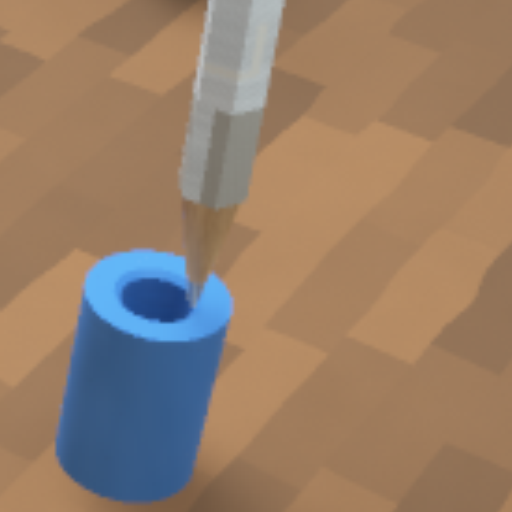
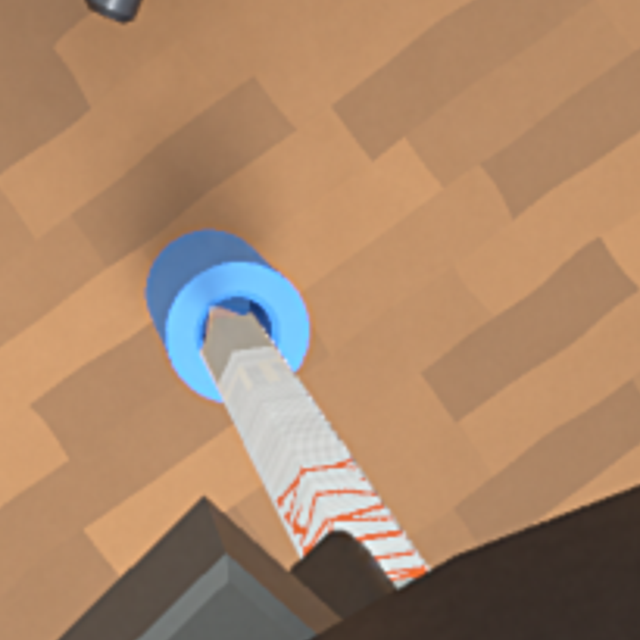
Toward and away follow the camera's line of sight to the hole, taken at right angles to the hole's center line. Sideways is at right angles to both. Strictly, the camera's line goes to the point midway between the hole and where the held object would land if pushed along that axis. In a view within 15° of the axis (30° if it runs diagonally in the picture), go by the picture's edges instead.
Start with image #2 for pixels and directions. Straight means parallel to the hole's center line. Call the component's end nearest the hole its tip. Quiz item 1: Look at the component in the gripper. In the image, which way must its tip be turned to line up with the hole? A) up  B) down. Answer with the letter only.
B
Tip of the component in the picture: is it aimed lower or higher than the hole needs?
higher
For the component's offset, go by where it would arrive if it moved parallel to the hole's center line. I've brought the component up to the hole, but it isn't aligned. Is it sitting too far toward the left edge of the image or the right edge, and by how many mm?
The left edge, 3.8 mm
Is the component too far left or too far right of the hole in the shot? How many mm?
Left, 3.8 mm
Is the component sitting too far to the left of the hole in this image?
Yes
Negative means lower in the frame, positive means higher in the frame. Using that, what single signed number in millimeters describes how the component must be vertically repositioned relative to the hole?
-3.8 mm
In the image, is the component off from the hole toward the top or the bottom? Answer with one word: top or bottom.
top
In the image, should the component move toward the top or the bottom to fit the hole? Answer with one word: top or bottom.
bottom
